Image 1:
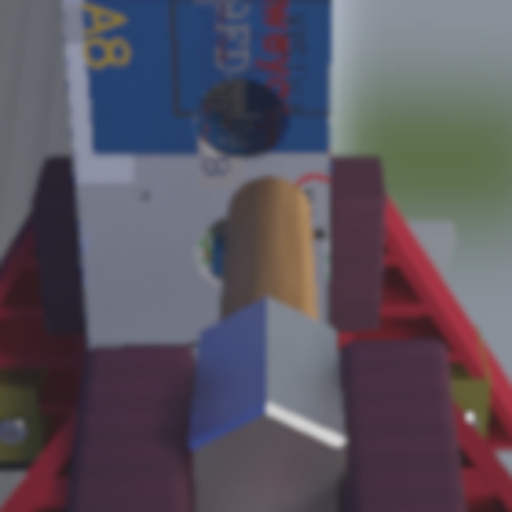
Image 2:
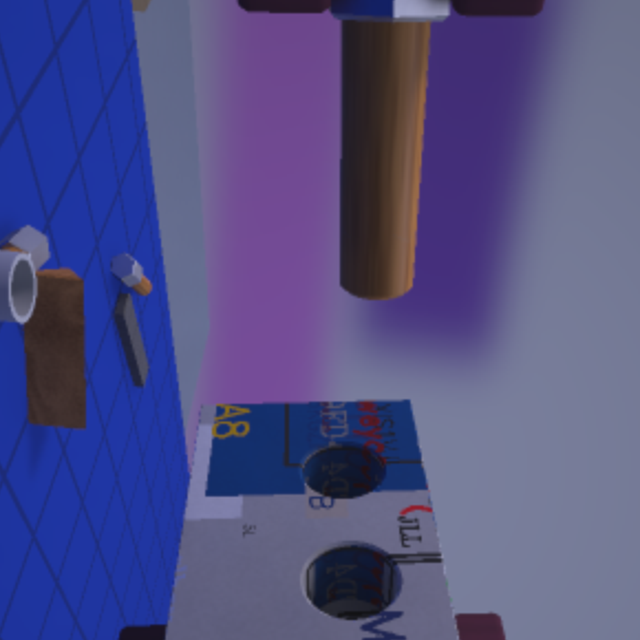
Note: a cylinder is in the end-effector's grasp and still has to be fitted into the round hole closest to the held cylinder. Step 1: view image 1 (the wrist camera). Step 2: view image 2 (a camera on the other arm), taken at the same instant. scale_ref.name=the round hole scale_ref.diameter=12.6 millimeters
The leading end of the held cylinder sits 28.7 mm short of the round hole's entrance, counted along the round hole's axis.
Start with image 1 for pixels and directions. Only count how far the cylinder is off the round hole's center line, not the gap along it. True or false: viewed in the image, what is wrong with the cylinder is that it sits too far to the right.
True
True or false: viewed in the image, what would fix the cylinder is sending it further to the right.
False
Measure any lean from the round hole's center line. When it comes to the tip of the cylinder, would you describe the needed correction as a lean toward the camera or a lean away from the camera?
Toward
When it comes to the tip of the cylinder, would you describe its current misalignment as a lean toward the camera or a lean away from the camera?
Away
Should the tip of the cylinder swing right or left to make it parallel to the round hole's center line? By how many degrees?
0 degrees
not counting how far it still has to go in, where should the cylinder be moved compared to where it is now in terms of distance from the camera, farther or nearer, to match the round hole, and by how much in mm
farther, 3.7 mm
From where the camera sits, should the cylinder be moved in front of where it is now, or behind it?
behind
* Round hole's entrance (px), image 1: (239, 120)
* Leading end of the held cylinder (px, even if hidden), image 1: (268, 211)
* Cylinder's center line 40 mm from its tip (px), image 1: (267, 426)
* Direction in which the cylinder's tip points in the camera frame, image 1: [-0.06, -0.30, 0.95]
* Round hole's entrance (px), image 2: (342, 468)
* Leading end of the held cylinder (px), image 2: (375, 288)
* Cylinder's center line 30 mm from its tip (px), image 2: (386, 23)
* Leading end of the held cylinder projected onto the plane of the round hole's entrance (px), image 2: (369, 453)
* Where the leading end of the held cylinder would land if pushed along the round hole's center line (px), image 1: (271, 98)
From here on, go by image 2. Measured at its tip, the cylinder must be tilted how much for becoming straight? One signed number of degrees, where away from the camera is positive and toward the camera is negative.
+6°
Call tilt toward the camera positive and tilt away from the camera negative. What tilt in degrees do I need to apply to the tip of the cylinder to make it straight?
-6°
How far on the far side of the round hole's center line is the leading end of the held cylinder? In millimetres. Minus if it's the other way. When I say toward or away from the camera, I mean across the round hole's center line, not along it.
3.9
